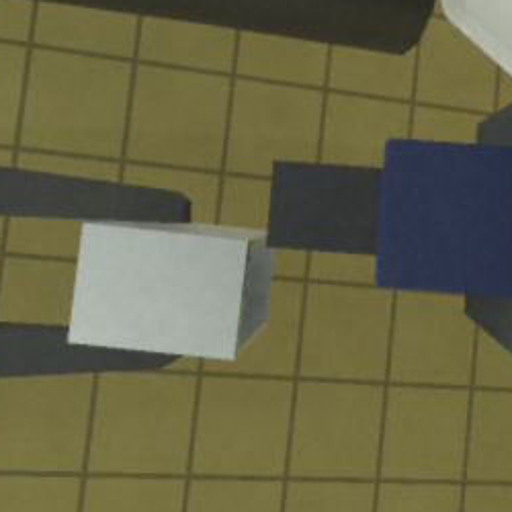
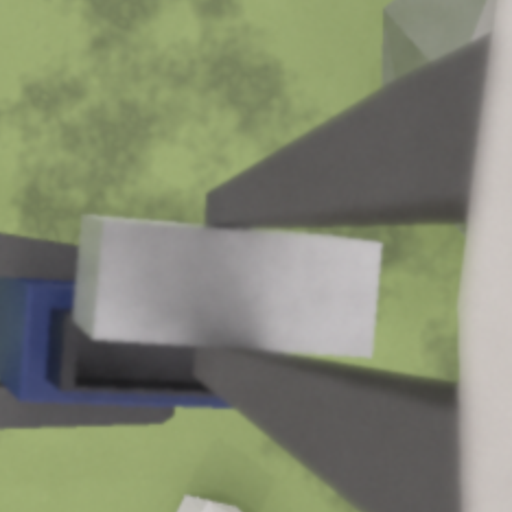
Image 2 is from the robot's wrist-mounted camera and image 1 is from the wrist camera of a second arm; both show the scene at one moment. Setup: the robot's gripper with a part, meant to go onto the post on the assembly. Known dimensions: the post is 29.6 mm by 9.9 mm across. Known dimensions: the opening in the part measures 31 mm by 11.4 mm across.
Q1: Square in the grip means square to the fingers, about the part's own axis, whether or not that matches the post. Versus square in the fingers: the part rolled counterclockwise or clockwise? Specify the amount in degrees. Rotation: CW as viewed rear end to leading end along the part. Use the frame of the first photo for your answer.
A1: 0 degrees

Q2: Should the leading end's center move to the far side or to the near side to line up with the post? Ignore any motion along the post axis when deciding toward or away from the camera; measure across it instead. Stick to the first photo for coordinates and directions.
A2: near side

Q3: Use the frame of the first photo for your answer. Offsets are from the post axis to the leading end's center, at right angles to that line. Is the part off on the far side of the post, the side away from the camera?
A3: Yes

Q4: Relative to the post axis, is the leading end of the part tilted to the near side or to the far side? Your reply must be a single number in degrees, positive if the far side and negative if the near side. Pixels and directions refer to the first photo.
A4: 3

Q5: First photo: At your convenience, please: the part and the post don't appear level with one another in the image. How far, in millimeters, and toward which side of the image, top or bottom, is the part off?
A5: Toward the bottom, 11 mm

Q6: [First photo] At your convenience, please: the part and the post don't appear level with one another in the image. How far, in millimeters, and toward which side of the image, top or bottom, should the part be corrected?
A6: Toward the top, 11 mm

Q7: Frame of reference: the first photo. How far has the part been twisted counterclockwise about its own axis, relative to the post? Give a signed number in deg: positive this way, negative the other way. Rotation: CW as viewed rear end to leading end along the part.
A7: -1

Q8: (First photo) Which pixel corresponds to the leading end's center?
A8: [259, 288]

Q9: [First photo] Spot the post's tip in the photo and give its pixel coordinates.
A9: [286, 204]

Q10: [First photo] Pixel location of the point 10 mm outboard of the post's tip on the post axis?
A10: [207, 199]

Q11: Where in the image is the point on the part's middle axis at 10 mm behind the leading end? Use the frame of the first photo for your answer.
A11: [180, 280]

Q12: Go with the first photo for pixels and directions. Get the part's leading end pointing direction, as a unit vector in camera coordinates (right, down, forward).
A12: [0.99, 0.11, 0.02]

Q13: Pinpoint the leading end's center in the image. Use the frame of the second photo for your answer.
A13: [203, 277]

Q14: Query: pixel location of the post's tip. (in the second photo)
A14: [173, 357]

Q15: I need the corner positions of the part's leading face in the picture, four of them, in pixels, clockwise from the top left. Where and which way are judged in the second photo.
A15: [81, 214], [329, 235], [321, 337], [72, 320]

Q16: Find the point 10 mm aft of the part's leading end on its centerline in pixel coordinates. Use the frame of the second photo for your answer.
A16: [221, 283]

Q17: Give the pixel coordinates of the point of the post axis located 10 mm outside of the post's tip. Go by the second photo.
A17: [194, 366]

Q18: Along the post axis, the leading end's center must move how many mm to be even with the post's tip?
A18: 3 mm

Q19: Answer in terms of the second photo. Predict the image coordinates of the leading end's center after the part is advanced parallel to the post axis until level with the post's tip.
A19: [197, 276]

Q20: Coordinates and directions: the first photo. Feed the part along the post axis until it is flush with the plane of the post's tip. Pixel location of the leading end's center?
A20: [282, 290]

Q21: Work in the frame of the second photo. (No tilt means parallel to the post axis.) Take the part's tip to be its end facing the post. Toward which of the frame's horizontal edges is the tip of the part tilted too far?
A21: Toward the top edge

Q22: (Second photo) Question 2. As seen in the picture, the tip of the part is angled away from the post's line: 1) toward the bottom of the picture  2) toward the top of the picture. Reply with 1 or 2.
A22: 2

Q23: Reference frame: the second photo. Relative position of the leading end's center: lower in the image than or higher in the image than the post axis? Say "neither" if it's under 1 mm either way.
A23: higher

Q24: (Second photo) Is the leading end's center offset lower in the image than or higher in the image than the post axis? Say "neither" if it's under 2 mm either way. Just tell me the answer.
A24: higher

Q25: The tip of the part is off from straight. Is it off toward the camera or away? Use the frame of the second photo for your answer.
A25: away

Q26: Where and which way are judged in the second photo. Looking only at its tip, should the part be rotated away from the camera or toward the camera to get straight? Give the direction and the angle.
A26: Toward the camera, 2°
